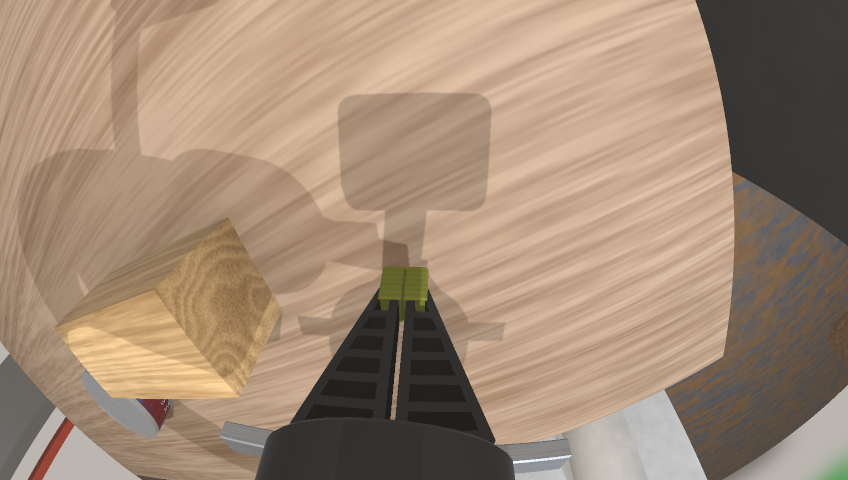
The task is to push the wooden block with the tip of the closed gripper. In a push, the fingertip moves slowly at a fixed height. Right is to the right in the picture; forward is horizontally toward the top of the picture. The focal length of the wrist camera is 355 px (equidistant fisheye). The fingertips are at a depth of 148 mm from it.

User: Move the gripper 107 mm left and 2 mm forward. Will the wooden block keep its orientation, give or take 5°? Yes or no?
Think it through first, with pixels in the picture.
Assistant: The push goes from (406, 278) to (191, 266).
In the picture, it goes mostly left.
The center of mass is at (154, 321). Projected to the push's height, it's at (170, 302).
The push's line passes above the center of mass.
Pushing left, above the center of mass, turns it counterclockwise.
Answer: No

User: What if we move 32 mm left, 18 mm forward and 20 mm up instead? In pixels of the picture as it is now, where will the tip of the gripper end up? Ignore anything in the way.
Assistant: (313, 267)
